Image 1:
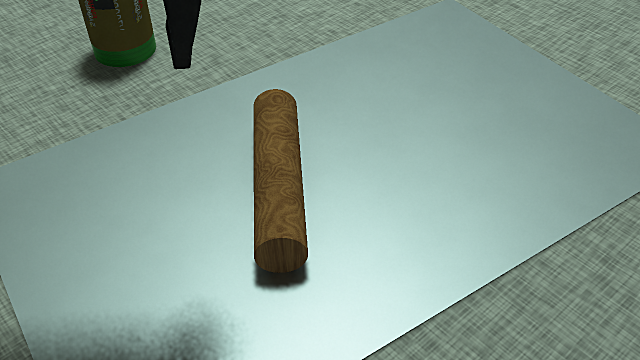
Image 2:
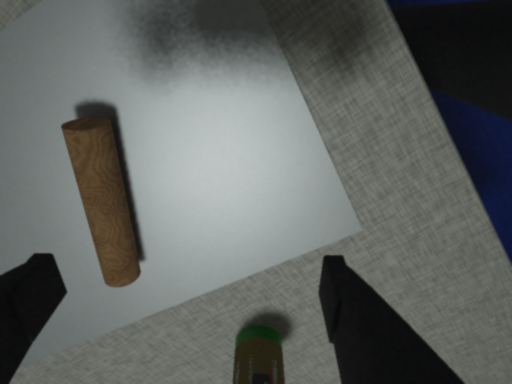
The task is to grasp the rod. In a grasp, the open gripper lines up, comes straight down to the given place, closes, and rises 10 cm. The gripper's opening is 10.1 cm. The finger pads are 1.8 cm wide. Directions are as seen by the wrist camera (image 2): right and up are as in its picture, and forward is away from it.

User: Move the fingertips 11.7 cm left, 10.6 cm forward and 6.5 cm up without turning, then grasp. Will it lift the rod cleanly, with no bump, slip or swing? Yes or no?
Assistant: Yes

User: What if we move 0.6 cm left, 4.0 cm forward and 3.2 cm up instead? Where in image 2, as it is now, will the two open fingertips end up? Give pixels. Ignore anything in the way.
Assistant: (97, 191) and (293, 192)

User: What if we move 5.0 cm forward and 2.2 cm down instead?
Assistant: (117, 290) and (301, 291)

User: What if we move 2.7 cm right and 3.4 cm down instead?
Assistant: (130, 361) and (389, 362)

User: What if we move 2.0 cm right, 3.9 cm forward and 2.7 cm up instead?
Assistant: (147, 201) and (344, 203)

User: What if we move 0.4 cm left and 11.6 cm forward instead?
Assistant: (149, 234) and (283, 234)

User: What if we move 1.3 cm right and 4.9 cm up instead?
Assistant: (96, 146) and (354, 148)

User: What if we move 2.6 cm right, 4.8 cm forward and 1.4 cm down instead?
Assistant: (163, 277) and (350, 278)
